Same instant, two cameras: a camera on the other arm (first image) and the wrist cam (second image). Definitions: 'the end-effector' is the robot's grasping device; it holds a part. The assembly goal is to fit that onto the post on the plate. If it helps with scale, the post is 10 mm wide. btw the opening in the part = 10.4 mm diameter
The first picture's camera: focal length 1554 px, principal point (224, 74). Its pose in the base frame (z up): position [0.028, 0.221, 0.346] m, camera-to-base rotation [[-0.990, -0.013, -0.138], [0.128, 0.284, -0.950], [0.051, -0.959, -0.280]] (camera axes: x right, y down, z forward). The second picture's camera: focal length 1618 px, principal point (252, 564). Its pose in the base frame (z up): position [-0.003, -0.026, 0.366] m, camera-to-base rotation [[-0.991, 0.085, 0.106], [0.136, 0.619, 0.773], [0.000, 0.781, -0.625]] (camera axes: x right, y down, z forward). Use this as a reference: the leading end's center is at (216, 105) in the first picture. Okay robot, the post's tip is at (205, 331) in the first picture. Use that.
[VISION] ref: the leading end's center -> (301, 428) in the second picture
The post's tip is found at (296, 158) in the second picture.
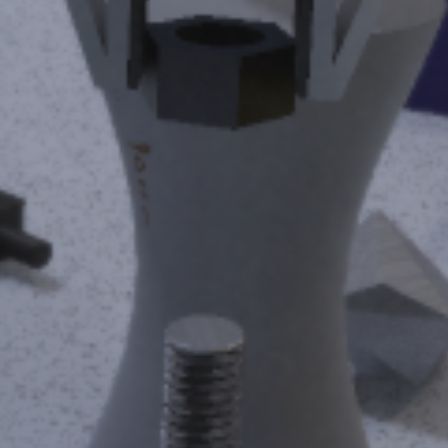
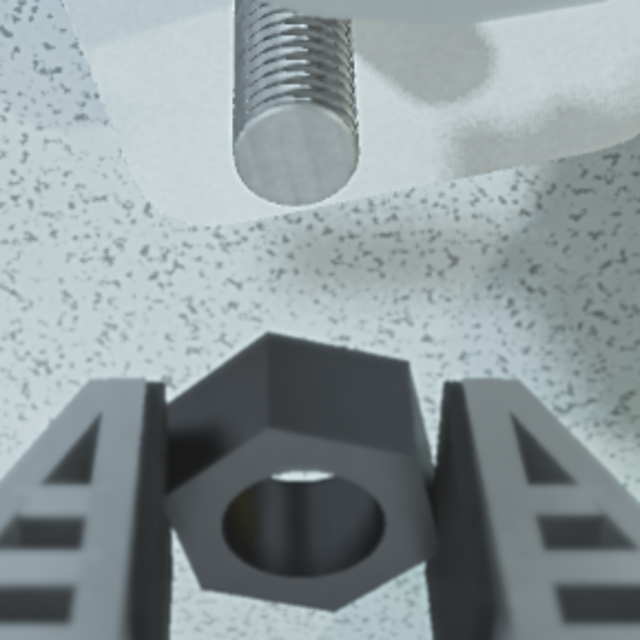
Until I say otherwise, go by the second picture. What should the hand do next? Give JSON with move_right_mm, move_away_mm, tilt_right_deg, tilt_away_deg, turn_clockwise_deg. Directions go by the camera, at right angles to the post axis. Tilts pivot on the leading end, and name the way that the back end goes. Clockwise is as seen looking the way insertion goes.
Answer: {"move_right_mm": 0.1, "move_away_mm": 0.0, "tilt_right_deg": 0, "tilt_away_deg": 0, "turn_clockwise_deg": 0}
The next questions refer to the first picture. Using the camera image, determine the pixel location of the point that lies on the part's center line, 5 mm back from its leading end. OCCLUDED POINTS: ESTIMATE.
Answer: (218, 64)
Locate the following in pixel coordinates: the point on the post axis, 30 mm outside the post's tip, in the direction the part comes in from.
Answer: (218, 93)
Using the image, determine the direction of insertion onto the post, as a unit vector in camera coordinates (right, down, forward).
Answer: [-0.05, 0.96, 0.28]
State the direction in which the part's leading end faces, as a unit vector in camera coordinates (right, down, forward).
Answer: [-0.05, 0.96, 0.28]
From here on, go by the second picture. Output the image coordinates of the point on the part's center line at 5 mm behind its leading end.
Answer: (302, 485)
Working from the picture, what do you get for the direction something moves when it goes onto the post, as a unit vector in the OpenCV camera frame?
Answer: [0.00, -0.78, 0.63]
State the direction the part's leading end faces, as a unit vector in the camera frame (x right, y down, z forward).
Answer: [0.00, -0.78, 0.63]
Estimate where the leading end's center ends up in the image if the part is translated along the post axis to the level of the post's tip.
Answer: (294, 158)
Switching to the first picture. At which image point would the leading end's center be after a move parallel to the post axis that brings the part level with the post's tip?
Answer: (204, 331)
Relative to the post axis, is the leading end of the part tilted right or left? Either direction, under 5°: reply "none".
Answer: none
